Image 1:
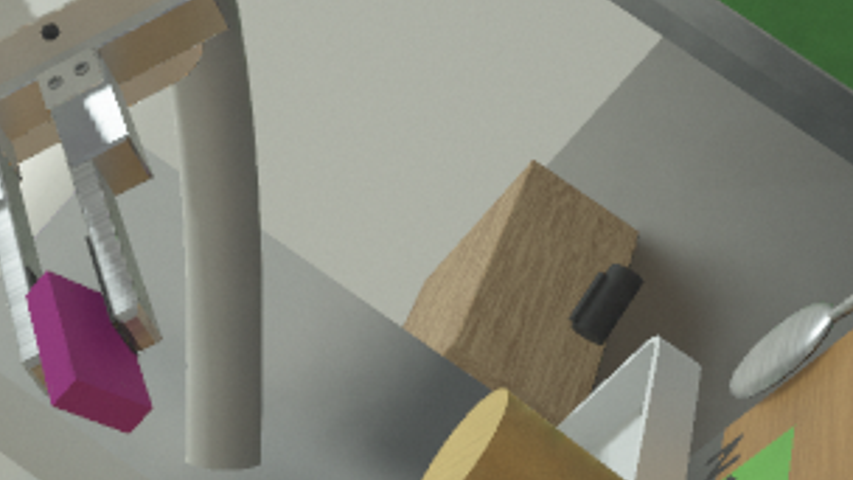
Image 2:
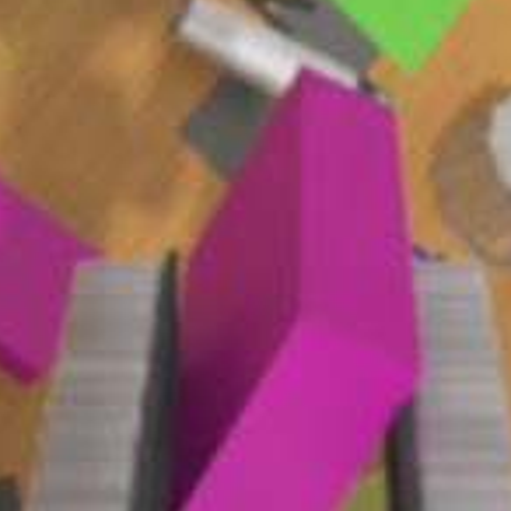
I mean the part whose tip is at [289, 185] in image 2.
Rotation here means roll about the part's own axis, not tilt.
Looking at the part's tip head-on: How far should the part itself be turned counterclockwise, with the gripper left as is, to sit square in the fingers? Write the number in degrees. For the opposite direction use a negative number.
-28
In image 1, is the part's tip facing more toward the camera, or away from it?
toward
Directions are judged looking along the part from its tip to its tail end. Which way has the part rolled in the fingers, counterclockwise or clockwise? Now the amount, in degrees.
counterclockwise, 28°
